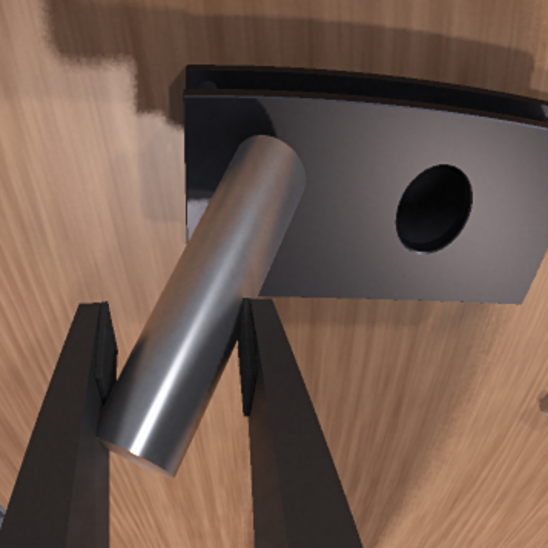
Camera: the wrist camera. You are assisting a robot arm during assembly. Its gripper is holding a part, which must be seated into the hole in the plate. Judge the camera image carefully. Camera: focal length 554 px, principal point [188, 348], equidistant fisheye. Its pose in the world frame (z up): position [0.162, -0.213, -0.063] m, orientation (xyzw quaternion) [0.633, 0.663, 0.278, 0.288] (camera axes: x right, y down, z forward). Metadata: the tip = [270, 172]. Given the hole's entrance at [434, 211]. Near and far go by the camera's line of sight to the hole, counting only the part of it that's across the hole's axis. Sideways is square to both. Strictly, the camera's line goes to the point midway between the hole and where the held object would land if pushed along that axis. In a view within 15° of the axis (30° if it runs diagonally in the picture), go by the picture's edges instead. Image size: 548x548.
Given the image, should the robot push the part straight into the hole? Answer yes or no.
No. Tilt the part's tail end 32° right and 9° to the near side, pivoting on its tip. Shift the part 35 mm right and 33 mm to the far side. Then slide it straight in.

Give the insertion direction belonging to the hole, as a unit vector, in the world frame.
[0.00, 0.00, -1.00]

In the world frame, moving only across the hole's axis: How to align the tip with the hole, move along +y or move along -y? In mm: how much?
+y, 47 mm

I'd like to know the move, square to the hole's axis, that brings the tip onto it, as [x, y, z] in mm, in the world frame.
[9.9, 46.8, 0.0]

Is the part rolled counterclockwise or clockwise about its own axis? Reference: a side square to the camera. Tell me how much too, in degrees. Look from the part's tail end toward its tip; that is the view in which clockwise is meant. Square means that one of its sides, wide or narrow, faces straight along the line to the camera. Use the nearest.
counterclockwise, 13°
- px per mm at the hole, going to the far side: 3.0
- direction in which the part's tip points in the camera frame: [0.41, -0.86, 0.29]
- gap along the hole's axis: 6 mm
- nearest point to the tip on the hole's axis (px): [441, 224]
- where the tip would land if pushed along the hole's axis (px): [267, 160]
